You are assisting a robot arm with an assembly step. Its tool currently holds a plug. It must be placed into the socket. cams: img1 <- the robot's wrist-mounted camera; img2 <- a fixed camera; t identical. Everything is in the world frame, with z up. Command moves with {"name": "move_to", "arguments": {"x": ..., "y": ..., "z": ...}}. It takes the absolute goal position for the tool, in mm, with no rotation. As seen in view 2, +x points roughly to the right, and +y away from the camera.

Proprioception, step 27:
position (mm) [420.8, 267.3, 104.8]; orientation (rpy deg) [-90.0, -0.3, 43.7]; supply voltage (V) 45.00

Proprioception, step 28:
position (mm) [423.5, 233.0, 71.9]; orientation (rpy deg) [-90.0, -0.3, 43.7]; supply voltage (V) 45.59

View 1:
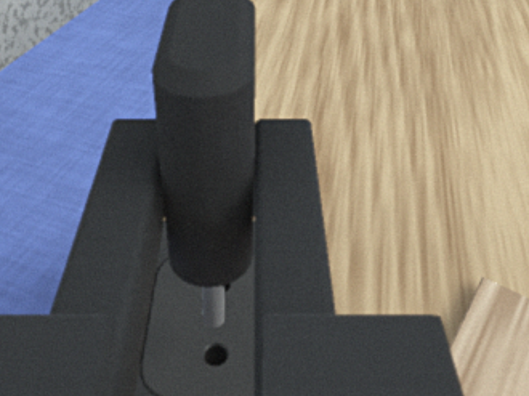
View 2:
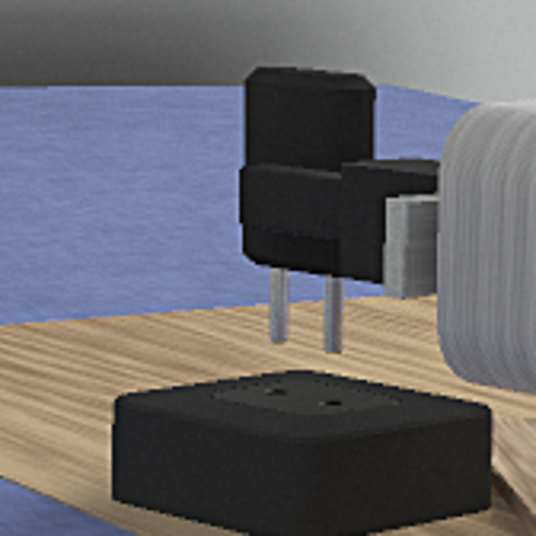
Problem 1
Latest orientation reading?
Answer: [-90.0, -0.3, 43.7]
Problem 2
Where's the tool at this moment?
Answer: [423.5, 233.0, 71.9]
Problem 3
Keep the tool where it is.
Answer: {"name": "move_to", "arguments": {"x": 423.5, "y": 233.0, "z": 71.9}}
